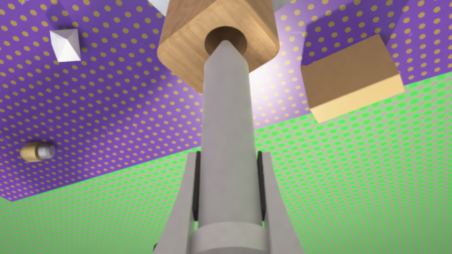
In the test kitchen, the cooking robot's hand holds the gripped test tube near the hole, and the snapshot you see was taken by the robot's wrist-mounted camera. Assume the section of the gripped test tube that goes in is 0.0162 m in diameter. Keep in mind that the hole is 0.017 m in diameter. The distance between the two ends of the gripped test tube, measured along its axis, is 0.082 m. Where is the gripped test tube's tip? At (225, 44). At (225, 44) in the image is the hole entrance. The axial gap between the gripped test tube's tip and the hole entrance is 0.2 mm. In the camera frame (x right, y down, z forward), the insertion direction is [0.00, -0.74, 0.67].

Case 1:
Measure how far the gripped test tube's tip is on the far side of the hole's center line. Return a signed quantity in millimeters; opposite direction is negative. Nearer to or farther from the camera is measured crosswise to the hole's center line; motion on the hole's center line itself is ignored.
-0.4

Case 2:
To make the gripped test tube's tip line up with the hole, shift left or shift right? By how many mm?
0.1 mm right

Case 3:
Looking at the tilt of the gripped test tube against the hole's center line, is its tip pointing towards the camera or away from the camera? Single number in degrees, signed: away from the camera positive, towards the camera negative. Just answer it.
-2

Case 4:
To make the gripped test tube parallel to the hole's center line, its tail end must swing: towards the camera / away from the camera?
towards

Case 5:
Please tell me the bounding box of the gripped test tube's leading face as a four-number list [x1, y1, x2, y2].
[220, 40, 230, 48]

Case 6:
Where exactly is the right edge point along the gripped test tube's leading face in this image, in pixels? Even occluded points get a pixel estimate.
(230, 44)

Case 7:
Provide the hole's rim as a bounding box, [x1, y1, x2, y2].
[204, 25, 247, 62]

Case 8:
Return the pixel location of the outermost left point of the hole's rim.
(204, 44)

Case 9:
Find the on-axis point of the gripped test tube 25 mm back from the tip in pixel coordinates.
(226, 89)

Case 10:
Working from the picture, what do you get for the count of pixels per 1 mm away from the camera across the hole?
2.1

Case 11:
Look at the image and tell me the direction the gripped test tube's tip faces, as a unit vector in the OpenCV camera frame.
[-0.02, -0.77, 0.64]

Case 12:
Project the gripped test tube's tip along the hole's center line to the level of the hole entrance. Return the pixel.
(225, 44)

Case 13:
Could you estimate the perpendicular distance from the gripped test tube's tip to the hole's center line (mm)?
0.4
